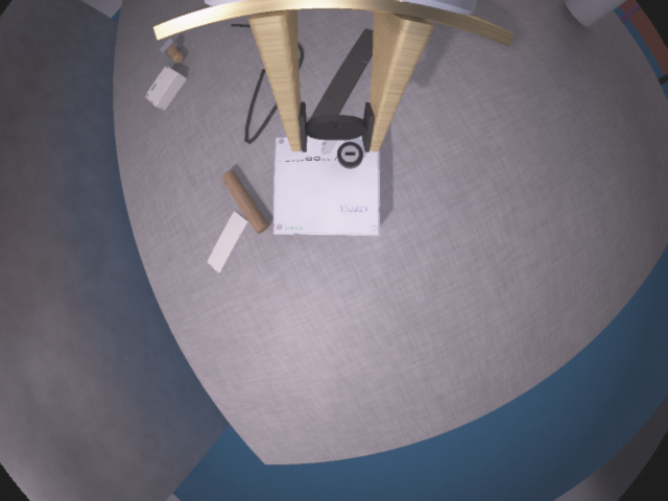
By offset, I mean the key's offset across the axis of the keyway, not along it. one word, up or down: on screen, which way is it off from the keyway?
down
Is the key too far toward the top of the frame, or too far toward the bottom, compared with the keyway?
Too far toward the bottom
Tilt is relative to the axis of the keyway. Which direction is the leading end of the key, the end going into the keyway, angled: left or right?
left
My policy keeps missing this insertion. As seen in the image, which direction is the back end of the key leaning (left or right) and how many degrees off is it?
Right, 13 degrees
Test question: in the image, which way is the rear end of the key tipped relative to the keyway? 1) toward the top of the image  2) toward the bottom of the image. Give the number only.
2
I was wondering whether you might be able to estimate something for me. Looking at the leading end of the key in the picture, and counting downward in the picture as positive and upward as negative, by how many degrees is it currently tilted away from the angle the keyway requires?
-2°
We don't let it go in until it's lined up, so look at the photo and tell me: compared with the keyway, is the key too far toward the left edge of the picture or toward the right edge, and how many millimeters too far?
Toward the left edge, 16 mm
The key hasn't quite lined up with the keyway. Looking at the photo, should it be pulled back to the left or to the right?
It should be pulled back to the right.
